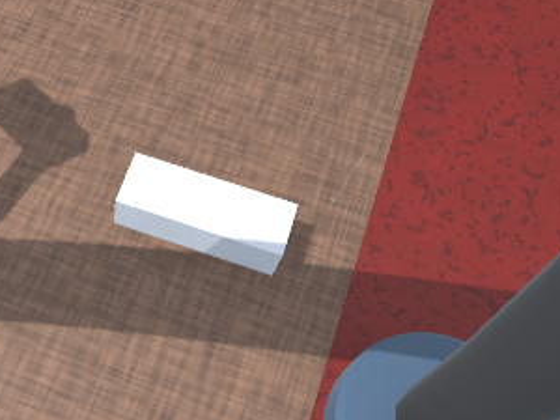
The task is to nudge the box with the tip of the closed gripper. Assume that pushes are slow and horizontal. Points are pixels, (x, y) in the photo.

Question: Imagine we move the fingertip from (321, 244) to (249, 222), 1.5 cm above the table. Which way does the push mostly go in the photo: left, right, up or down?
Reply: left

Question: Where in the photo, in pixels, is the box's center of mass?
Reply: (203, 213)

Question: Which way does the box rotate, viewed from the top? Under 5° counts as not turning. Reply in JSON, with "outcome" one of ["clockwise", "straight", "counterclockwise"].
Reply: {"outcome": "straight"}
